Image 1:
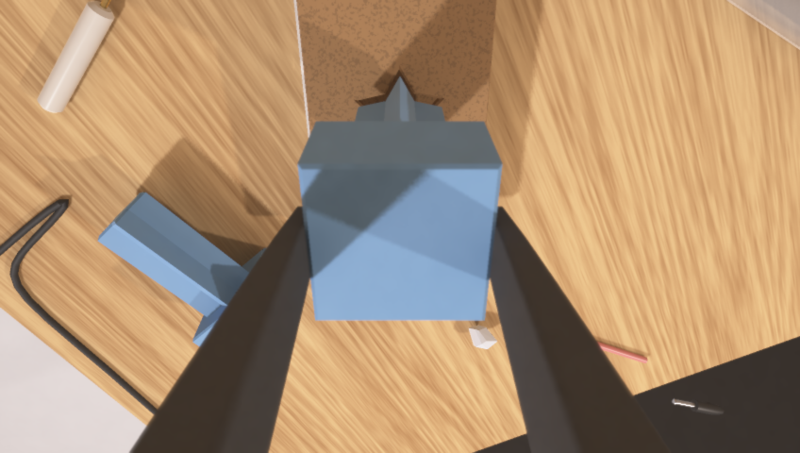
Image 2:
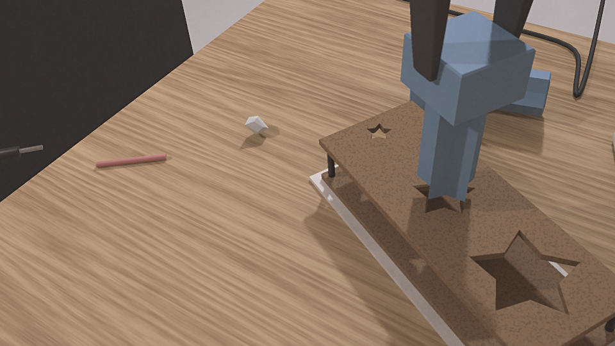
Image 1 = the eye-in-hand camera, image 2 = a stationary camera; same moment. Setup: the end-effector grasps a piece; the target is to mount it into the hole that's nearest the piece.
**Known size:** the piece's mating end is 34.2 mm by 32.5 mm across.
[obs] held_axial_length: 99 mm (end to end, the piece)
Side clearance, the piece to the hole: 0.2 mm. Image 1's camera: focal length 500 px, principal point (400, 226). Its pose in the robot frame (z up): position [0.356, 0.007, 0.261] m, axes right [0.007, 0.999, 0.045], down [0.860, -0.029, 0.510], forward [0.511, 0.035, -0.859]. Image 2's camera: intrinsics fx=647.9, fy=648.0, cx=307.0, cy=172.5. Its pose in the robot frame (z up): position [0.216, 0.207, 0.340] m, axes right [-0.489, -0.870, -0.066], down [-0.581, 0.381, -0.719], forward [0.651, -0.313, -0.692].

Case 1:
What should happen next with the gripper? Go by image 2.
It's lined up and straight, so slide it straight in.
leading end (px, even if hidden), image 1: (400, 119)
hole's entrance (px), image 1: (399, 113)
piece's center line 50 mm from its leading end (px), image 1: (400, 168)
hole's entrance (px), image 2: (444, 194)
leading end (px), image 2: (445, 184)
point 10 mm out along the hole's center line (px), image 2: (445, 182)
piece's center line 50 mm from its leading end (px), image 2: (456, 119)
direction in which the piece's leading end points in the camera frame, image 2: [0.03, 0.74, 0.68]
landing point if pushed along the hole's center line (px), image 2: (444, 194)
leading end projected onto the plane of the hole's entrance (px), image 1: (399, 113)
